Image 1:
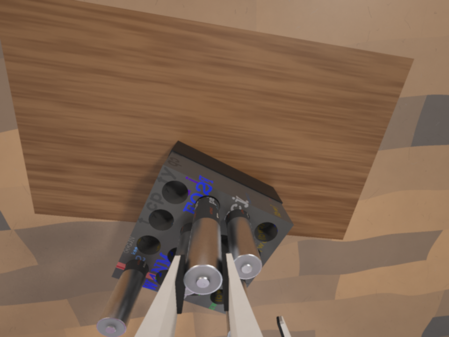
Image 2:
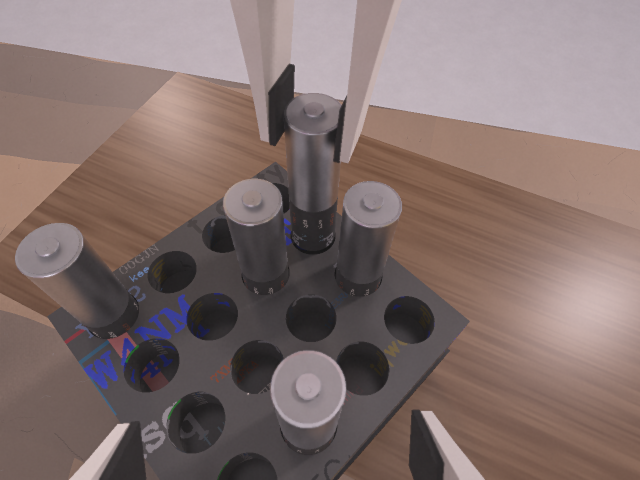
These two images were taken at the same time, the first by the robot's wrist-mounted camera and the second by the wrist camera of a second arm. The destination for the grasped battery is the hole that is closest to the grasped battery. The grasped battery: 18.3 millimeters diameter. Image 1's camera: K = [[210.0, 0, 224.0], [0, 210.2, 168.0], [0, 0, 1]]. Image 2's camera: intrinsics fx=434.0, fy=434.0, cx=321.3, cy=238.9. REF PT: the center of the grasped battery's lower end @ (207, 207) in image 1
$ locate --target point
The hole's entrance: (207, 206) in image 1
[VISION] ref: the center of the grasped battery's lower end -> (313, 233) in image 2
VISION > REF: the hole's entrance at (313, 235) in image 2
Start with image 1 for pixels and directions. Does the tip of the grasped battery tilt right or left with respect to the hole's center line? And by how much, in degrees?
0 degrees

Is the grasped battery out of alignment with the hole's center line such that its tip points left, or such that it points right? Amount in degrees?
0 degrees
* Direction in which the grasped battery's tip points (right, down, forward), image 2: [-0.02, 0.54, 0.84]
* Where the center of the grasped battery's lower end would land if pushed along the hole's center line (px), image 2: (313, 234)
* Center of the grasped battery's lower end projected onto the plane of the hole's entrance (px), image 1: (207, 206)
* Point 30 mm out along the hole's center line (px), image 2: (313, 190)

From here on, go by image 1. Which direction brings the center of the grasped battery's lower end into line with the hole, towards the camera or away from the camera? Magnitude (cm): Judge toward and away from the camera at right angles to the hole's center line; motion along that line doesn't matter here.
Away, 0.01 cm
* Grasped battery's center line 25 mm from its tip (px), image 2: (313, 196)

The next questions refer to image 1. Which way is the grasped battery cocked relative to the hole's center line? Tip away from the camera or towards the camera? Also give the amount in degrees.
0 degrees
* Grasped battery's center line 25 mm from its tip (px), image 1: (206, 227)
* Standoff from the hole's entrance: 0.15 cm
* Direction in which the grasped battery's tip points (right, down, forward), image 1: [-0.05, -0.35, 0.94]
